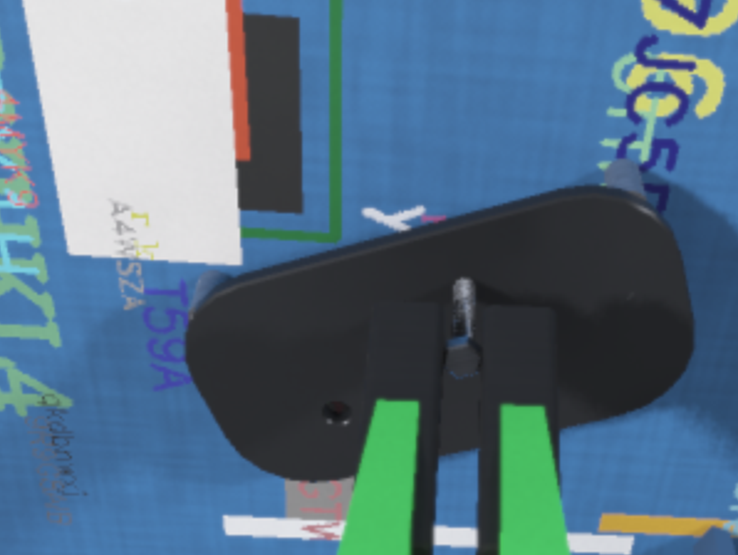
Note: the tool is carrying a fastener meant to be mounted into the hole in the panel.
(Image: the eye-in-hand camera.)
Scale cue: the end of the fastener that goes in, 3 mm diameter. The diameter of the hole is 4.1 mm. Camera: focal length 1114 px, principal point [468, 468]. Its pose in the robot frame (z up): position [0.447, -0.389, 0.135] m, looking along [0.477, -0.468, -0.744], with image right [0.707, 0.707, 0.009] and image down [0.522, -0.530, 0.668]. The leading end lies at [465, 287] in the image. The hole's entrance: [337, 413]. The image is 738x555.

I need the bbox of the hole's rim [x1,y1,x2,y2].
[324, 402, 351, 423]
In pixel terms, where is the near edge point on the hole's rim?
[337, 402]
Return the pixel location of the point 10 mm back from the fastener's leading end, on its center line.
[463, 323]
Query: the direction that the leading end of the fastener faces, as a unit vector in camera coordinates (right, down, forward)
[0.02, -0.61, 0.79]
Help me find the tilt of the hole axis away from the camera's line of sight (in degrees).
40
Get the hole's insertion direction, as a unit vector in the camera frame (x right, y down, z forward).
[-0.01, -0.67, 0.74]
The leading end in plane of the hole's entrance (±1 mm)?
yes
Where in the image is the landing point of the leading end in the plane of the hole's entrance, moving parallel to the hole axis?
[465, 286]
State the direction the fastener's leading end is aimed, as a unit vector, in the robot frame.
[0.07, -0.03, -1.00]
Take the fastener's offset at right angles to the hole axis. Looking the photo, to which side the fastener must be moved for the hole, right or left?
Left
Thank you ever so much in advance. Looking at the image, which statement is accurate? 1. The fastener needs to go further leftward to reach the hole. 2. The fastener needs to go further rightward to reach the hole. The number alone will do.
1
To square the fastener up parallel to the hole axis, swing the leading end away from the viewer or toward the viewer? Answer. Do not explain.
toward
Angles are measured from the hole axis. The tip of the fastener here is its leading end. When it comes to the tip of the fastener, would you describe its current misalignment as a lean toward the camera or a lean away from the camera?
Away
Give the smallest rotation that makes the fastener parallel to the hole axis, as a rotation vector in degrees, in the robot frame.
[2, 4, 0]
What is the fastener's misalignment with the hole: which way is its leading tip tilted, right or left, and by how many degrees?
Right, 2 degrees
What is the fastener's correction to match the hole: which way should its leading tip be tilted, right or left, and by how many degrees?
Left, 2 degrees
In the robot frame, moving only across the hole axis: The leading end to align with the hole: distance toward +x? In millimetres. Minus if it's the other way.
2
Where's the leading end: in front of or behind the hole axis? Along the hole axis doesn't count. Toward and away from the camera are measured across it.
in front
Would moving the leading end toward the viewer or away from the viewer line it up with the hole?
away
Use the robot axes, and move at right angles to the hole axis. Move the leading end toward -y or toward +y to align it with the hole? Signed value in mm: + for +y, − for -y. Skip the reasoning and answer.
-30
